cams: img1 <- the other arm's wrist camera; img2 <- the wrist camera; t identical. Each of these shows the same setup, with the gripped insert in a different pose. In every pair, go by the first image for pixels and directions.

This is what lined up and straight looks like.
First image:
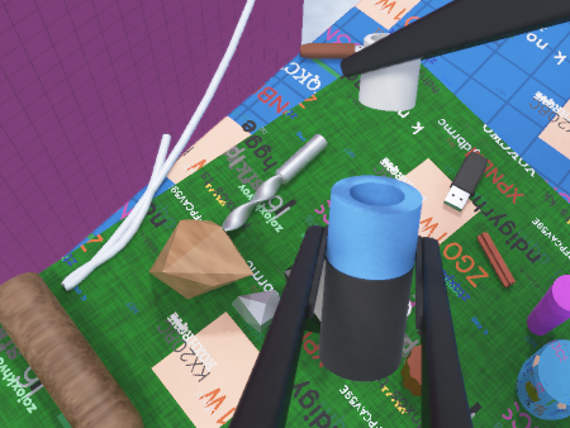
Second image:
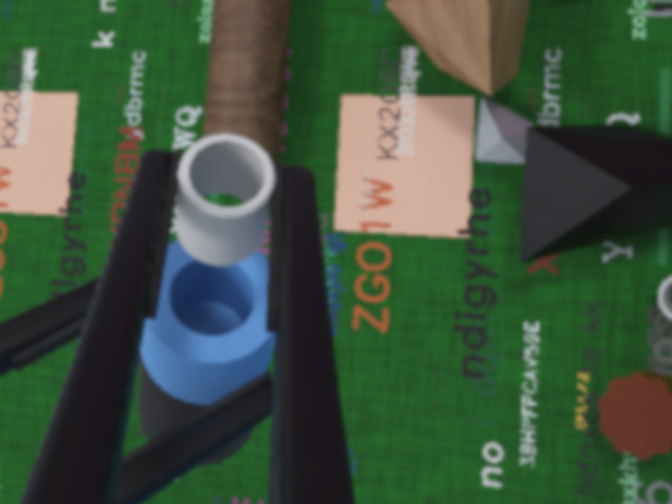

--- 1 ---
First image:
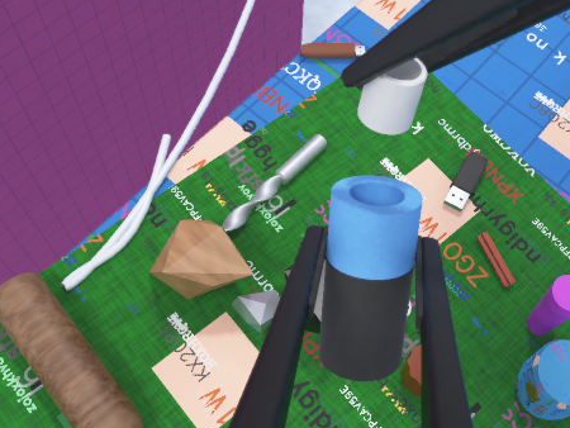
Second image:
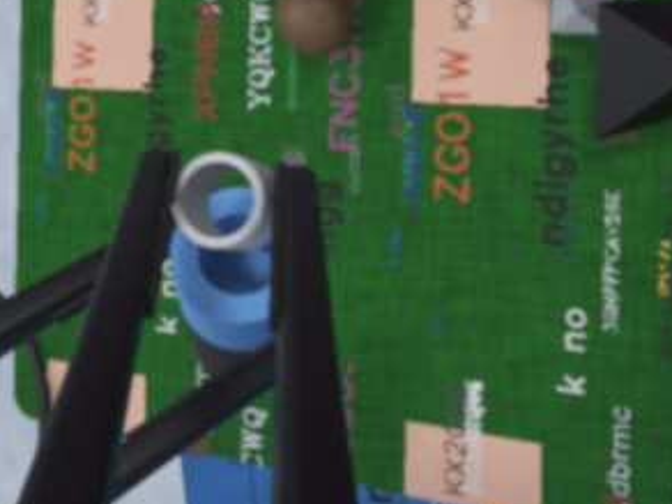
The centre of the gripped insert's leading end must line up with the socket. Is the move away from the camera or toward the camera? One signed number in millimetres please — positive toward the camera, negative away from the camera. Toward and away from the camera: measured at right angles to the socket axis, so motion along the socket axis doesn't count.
1.7
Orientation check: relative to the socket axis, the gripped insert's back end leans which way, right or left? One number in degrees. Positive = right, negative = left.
7.9
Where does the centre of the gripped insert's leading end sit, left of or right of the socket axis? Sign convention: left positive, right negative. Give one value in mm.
0.2
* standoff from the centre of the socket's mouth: 21.3 mm

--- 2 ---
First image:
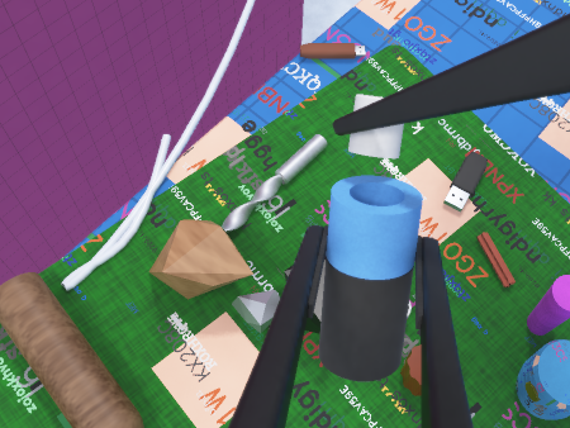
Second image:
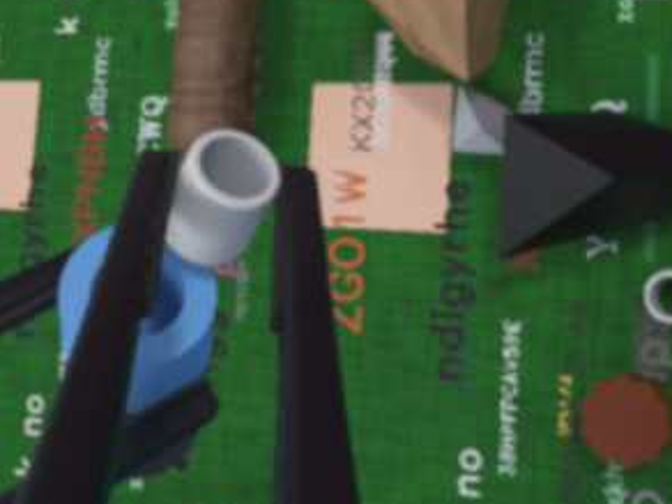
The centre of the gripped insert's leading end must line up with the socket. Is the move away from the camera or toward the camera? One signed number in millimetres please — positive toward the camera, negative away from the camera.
13.0
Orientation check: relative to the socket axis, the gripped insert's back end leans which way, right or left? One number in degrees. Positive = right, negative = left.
2.1
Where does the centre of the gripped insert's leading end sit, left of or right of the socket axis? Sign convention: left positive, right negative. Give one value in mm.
2.1
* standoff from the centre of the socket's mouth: 6.1 mm

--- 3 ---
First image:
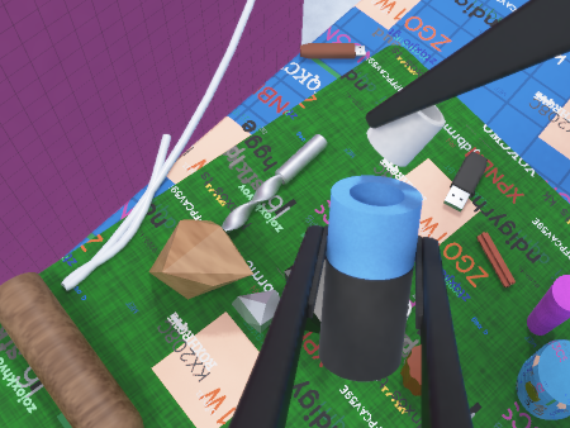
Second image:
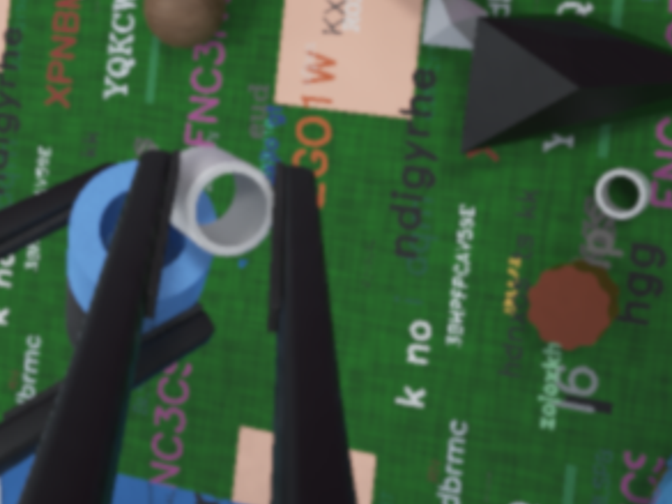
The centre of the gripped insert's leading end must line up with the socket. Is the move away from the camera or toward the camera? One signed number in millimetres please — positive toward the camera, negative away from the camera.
9.1
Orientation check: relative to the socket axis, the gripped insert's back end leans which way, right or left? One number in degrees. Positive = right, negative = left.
32.9
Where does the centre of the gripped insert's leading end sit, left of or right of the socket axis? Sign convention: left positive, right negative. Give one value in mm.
-1.5
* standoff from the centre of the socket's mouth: 10.1 mm

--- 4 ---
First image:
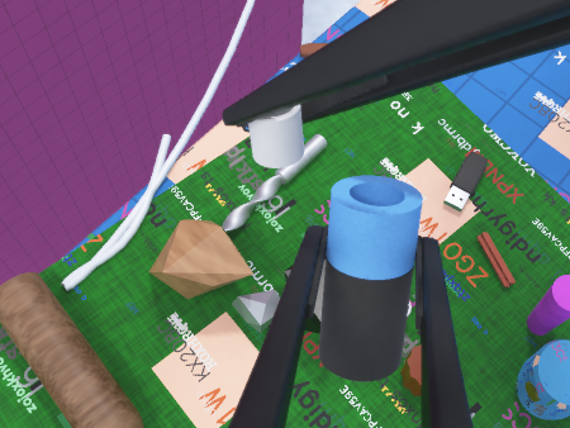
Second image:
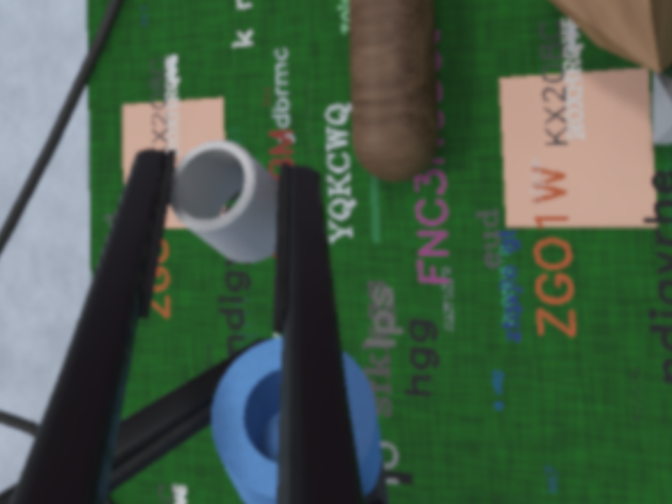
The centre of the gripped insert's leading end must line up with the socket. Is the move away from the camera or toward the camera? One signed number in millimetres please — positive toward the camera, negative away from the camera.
13.6
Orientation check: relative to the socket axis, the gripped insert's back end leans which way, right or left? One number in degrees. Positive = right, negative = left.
-6.2
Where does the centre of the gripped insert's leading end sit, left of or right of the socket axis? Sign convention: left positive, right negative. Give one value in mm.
27.5
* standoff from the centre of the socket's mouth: 4.3 mm

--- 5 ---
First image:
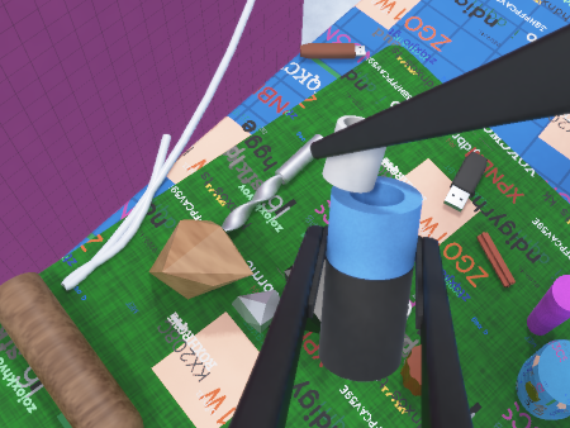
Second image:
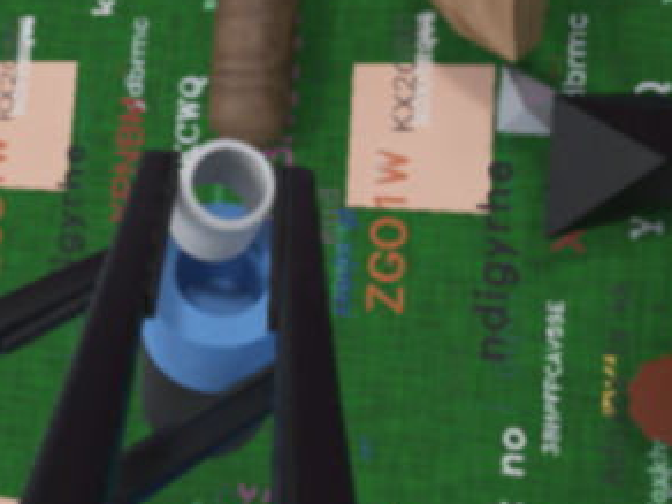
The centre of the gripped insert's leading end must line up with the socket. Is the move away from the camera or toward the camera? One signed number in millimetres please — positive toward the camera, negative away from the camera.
3.3
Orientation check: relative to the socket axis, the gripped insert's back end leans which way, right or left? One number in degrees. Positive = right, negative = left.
10.8
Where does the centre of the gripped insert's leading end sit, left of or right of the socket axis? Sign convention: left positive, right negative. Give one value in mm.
8.1
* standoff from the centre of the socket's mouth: 1.8 mm
